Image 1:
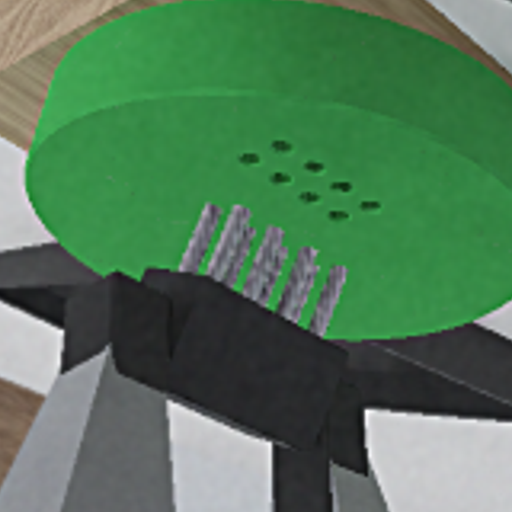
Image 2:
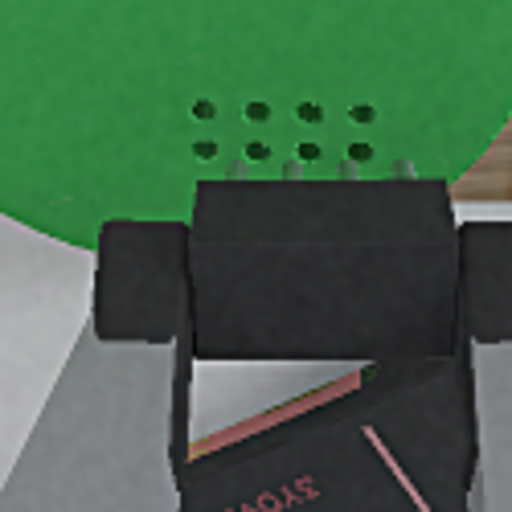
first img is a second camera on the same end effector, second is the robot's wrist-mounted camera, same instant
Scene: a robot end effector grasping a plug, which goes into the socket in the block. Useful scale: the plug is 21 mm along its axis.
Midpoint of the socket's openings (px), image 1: (312, 184)
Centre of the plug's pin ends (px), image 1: (278, 238)
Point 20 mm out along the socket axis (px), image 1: (286, 345)
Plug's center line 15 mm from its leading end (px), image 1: (227, 364)
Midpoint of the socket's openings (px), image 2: (282, 134)
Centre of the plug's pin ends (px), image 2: (320, 193)
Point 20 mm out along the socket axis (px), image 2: (278, 280)
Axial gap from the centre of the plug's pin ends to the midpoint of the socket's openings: 9 mm
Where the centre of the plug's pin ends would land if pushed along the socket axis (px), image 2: (320, 133)
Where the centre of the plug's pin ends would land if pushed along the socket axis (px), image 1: (290, 170)

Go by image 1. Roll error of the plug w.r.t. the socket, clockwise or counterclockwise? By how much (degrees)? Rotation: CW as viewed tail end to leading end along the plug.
1 degree counterclockwise

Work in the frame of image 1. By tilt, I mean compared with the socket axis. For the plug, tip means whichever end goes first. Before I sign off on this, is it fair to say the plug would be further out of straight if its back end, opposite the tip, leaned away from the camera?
Yes

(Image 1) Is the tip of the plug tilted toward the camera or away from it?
toward

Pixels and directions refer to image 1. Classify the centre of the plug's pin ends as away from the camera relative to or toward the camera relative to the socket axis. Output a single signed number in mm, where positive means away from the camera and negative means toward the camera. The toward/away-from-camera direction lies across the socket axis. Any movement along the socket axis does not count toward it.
-2

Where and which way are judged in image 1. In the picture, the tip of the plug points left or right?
right

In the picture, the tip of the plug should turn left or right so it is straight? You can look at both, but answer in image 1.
left

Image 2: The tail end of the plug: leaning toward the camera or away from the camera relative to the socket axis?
Toward

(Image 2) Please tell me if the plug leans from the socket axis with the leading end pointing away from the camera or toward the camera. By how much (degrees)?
17 degrees away
